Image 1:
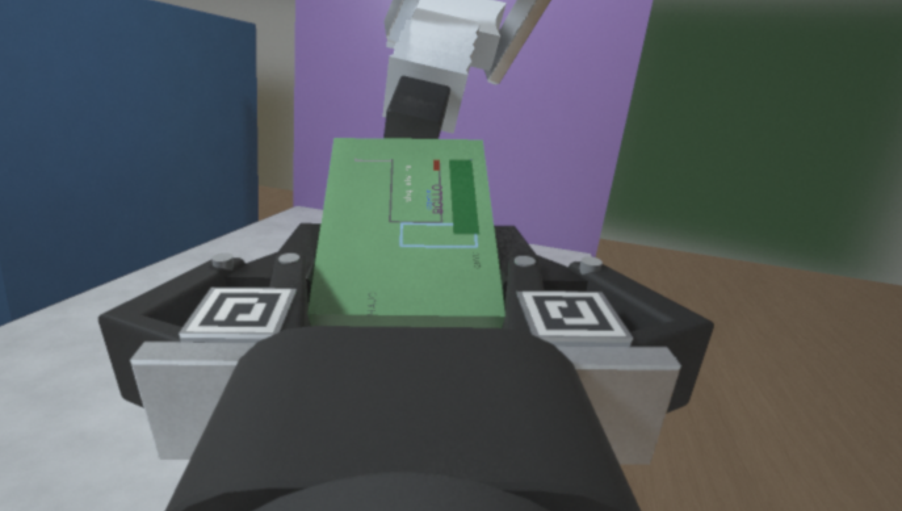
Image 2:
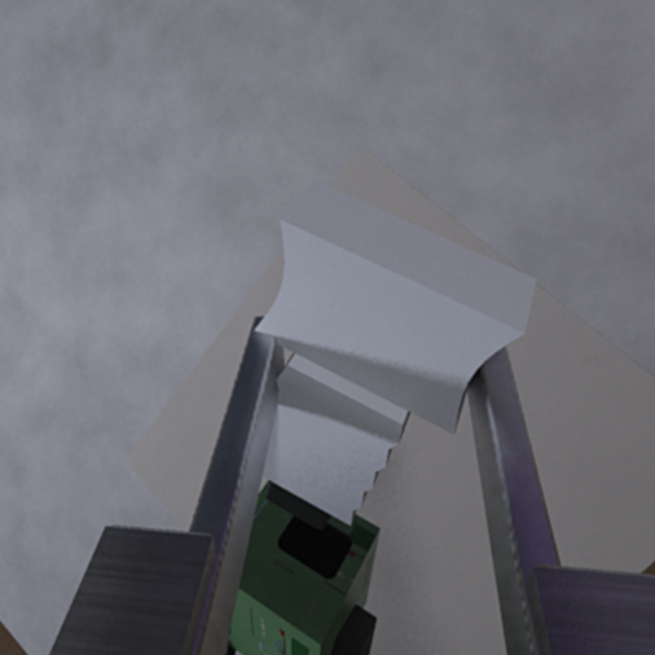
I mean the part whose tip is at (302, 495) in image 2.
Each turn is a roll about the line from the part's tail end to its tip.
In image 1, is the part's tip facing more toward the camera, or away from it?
Toward

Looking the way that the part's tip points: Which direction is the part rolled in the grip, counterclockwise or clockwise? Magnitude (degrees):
Clockwise, 18°

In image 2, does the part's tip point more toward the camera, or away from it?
Away

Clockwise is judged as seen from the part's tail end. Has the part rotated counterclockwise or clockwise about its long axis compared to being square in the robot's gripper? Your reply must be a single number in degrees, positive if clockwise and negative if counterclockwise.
18
